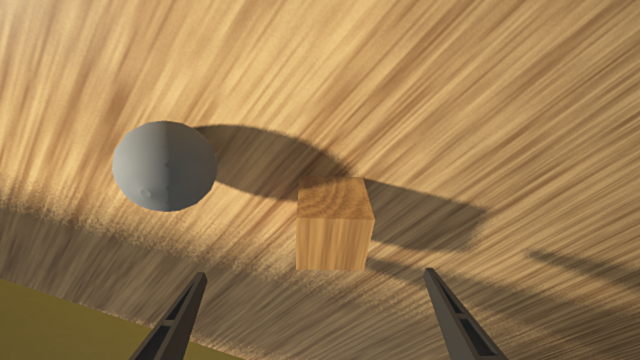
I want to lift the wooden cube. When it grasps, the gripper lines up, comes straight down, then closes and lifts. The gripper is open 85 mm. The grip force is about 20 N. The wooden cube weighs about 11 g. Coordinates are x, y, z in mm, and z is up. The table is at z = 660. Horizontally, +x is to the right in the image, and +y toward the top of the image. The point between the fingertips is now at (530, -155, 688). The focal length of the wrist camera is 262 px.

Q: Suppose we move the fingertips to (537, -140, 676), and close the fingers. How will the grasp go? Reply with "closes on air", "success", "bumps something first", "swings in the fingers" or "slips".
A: success
